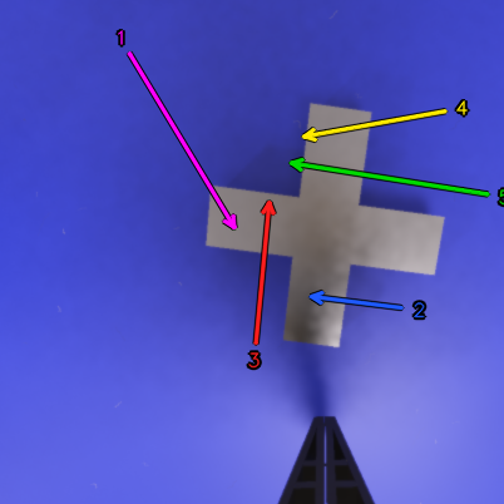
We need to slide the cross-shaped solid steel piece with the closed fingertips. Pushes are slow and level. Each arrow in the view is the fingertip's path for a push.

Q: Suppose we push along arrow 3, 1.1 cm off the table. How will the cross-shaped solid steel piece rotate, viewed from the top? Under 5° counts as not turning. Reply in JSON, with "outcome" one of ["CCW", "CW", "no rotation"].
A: {"outcome": "CW"}
